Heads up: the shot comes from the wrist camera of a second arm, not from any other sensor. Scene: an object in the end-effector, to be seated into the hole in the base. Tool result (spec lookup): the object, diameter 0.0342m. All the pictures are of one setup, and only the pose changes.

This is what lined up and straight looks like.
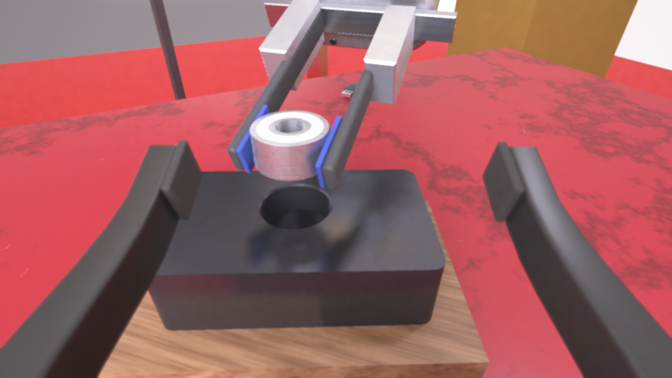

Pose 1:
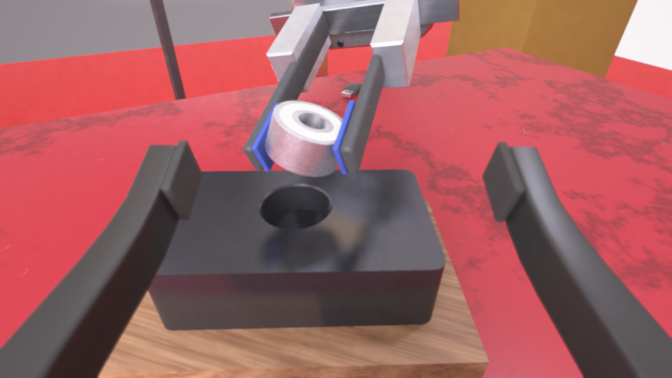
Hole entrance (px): [295, 204]
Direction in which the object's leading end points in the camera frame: [-0.32, 0.76, 0.57]

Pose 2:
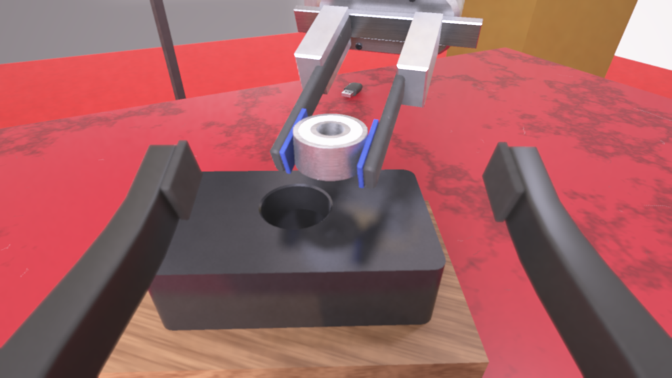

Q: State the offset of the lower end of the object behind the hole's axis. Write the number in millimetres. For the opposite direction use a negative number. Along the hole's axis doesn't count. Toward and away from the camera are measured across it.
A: +5
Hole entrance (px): [295, 204]
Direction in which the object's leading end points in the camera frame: [-0.01, 0.82, 0.58]
